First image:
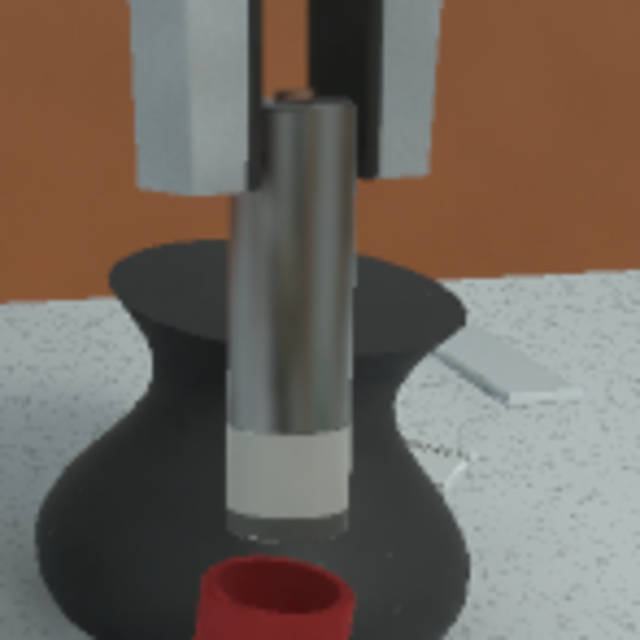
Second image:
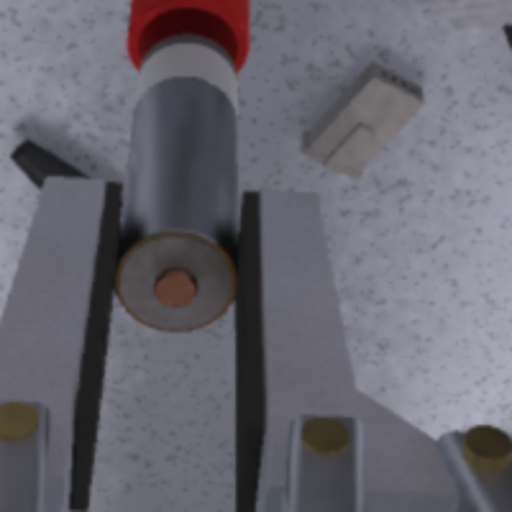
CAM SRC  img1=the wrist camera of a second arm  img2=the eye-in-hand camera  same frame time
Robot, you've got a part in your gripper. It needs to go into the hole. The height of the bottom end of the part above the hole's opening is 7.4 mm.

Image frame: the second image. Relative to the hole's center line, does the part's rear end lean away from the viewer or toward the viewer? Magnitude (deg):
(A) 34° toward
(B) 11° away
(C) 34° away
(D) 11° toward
D
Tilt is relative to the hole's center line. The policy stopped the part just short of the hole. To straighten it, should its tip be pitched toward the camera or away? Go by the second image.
Its tip should be pitched toward the camera.
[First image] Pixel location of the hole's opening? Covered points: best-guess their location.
(278, 586)
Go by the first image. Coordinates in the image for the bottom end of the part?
(286, 529)
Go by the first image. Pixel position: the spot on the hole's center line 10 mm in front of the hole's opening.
(289, 510)
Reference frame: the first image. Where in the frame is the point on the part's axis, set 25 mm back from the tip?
(290, 320)
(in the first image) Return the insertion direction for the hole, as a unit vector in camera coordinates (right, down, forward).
[-0.05, 0.90, 0.44]
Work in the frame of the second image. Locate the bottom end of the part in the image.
(187, 77)
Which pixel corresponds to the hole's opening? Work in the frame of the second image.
(188, 47)
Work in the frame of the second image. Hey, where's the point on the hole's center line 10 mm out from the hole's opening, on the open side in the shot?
(185, 90)
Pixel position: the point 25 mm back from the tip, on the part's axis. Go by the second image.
(182, 168)
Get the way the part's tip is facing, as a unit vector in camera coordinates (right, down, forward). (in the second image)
[-0.05, -0.39, 0.92]
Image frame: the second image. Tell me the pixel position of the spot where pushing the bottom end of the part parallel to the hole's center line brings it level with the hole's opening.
(189, 46)
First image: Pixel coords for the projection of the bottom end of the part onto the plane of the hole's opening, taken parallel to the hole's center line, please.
(278, 585)
